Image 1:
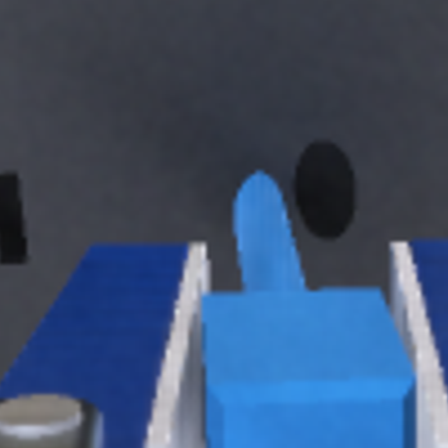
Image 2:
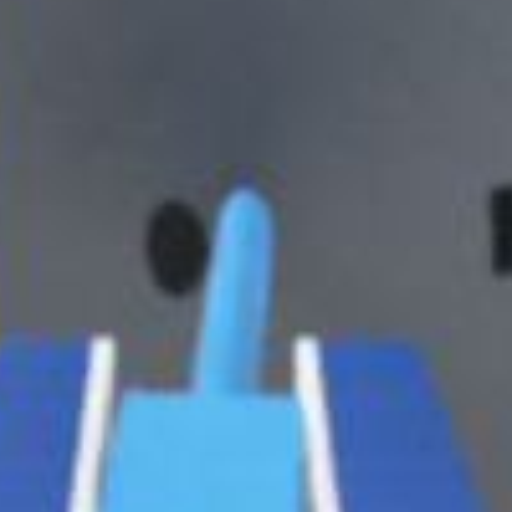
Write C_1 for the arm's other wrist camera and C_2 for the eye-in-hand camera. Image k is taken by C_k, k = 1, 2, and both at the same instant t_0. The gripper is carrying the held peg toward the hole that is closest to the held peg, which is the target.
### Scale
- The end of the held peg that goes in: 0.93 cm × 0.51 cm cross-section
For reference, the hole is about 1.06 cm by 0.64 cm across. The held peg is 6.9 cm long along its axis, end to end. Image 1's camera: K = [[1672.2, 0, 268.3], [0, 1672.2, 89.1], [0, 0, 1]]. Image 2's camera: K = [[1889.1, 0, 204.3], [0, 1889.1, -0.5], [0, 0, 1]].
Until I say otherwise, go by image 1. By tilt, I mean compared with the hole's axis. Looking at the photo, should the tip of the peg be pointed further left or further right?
It should be pointed further right.
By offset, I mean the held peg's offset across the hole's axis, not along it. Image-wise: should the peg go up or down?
Up
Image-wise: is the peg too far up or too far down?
Too far down
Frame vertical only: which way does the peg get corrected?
Toward the top
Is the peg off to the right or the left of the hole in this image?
The left
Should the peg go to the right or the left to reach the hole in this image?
The right
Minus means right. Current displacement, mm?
7 mm
